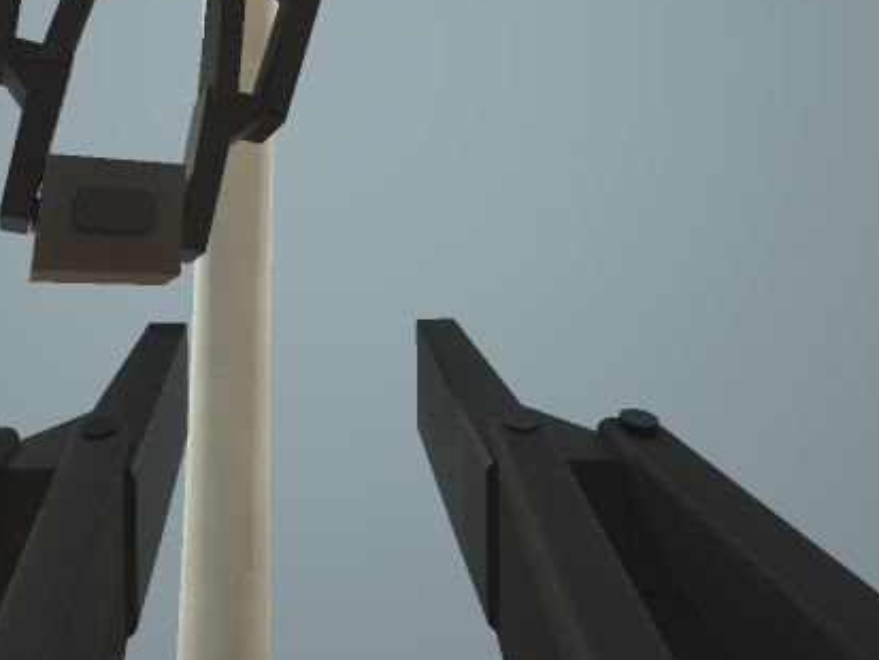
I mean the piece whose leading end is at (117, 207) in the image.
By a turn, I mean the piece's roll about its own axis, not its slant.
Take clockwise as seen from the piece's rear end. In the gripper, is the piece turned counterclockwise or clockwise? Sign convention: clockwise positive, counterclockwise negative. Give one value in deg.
8
